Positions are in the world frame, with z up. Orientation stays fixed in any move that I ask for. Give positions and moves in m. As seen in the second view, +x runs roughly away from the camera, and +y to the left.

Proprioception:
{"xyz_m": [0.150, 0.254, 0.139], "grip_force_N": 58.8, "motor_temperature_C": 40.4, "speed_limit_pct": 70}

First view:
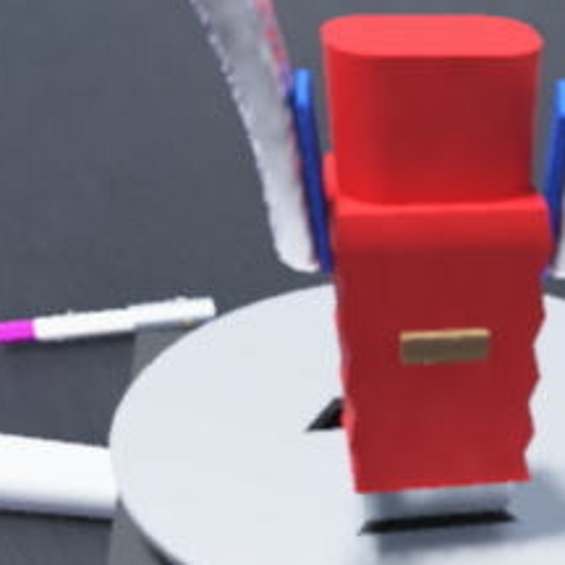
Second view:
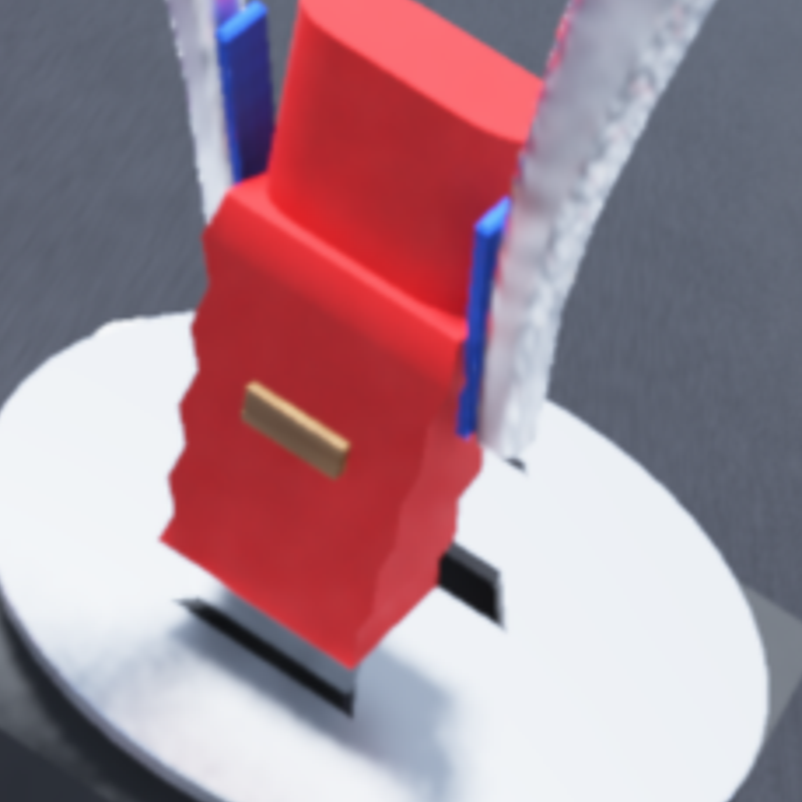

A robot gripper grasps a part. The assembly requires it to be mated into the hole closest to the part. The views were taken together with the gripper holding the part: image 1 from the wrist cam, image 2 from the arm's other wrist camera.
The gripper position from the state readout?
[0.150, 0.254, 0.139]
